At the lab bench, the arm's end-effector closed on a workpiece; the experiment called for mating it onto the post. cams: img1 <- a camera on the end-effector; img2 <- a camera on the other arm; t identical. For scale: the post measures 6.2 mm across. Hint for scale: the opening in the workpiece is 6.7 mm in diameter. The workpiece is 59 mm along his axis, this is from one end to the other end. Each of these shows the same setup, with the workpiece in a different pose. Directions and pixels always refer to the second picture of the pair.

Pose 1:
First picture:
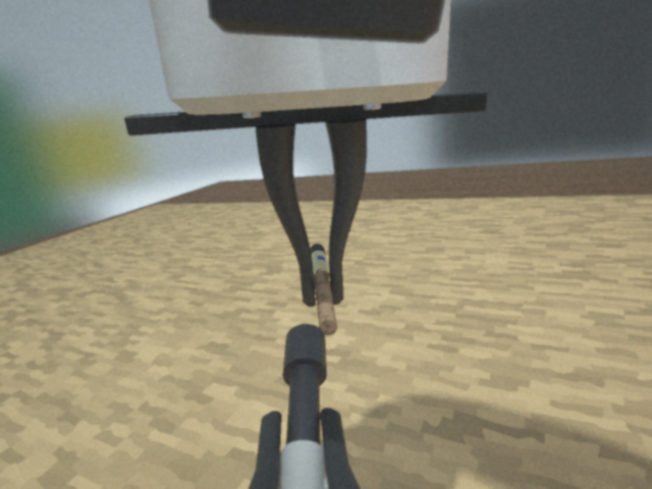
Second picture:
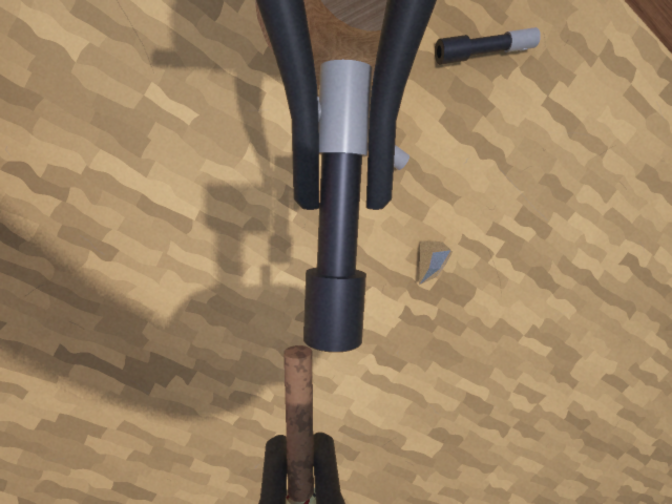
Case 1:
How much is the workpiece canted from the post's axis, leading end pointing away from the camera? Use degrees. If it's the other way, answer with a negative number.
-5
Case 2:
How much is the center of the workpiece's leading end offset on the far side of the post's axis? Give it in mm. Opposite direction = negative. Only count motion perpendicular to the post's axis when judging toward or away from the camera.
3
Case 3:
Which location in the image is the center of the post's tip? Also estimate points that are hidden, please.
(298, 351)
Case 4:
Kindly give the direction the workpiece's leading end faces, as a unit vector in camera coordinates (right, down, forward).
[-0.05, 0.99, 0.15]

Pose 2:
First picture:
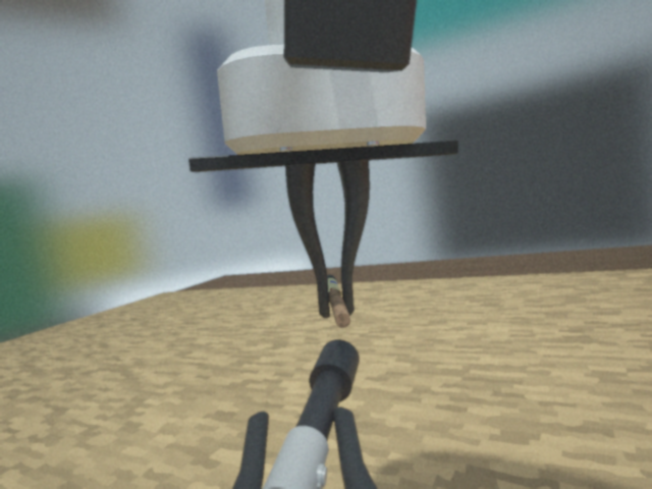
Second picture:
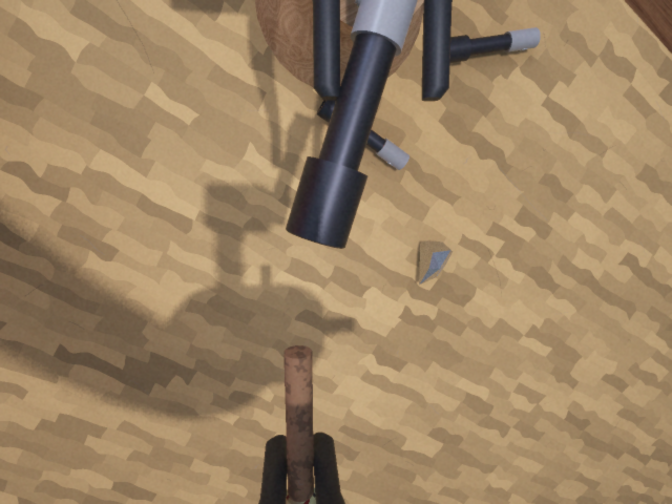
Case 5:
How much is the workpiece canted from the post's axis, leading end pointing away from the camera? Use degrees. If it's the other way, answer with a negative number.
-5
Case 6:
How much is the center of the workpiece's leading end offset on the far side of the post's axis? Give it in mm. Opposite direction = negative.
4
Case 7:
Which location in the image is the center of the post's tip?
(298, 351)
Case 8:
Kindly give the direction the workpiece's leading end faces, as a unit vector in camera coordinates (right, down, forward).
[-0.30, 0.95, 0.12]

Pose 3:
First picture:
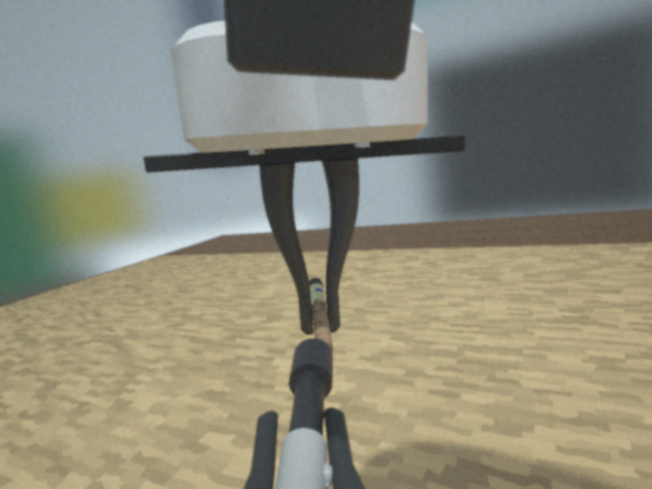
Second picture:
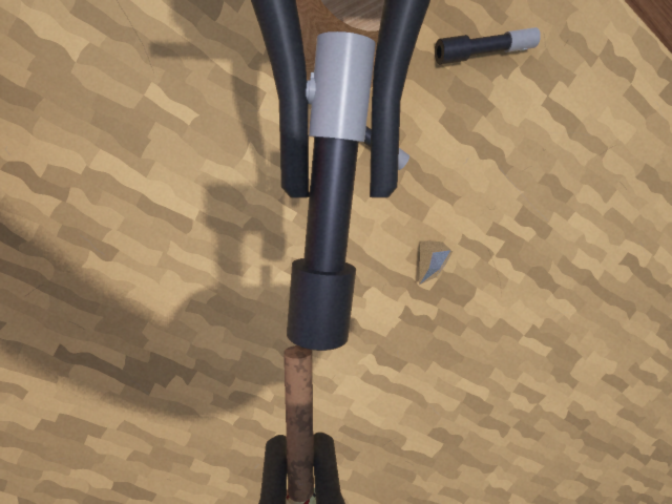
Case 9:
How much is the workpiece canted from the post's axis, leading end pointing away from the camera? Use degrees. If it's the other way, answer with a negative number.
0
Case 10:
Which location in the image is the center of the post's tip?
(298, 351)
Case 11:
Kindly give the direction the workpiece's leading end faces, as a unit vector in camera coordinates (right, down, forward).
[-0.10, 0.97, 0.23]

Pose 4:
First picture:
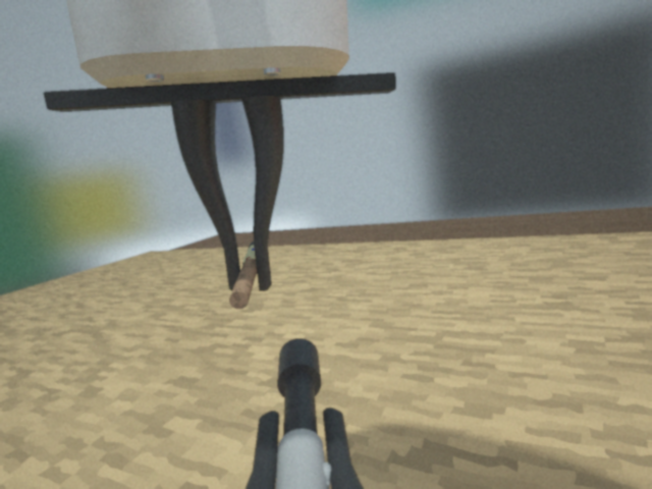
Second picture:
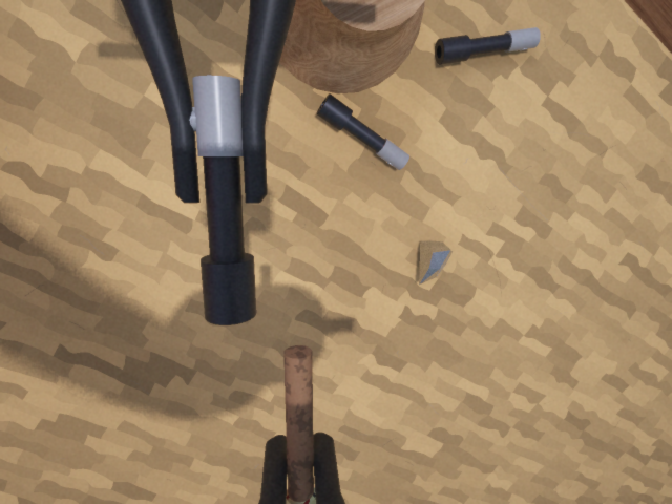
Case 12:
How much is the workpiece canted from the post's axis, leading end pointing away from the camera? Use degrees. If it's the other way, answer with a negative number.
0
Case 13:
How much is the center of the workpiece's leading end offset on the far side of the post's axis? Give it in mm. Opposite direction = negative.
23
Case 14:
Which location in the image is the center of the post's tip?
(298, 351)
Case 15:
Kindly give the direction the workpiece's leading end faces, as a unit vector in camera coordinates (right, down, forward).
[0.00, 0.97, 0.23]

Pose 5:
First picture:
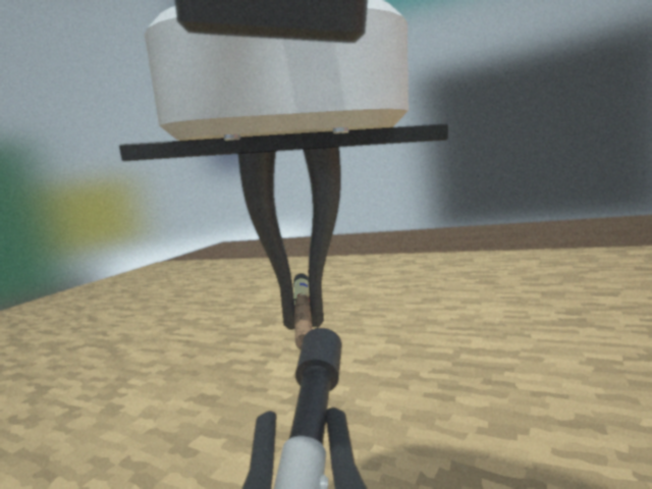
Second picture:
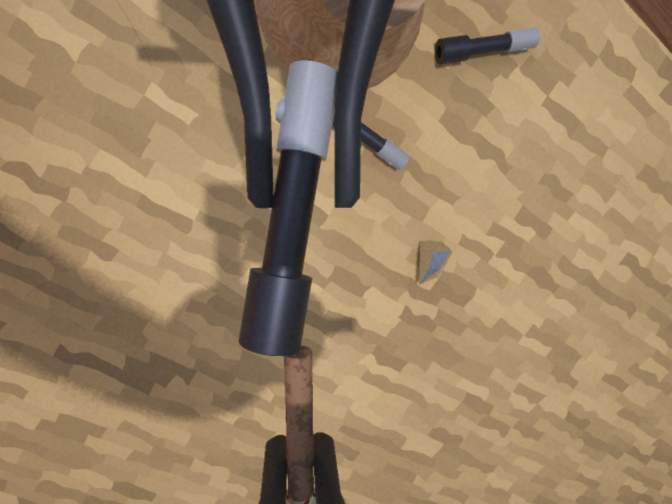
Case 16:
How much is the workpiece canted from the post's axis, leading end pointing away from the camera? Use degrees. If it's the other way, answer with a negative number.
-9
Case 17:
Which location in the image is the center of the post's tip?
(298, 351)
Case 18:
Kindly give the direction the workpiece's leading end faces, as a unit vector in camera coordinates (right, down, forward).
[-0.17, 0.98, 0.05]

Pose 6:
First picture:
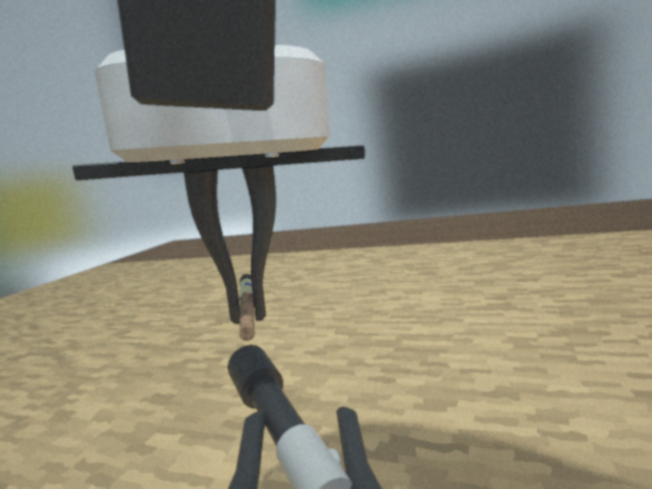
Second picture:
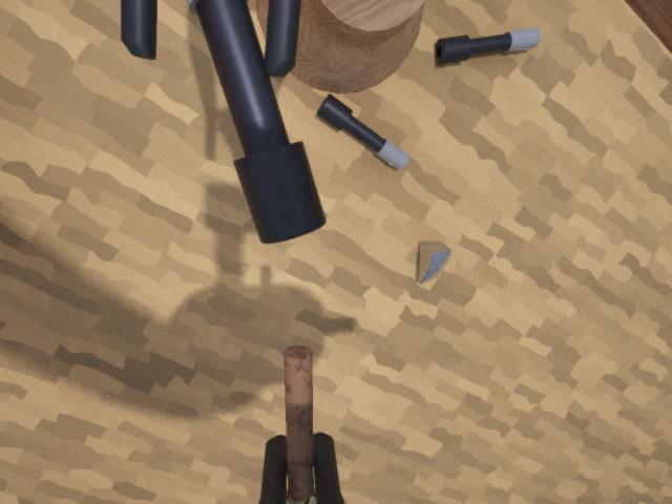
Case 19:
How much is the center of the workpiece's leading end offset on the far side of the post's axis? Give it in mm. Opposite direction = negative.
-3
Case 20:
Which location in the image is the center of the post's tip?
(298, 351)
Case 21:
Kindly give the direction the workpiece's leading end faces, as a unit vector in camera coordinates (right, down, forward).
[0.28, 0.93, 0.24]
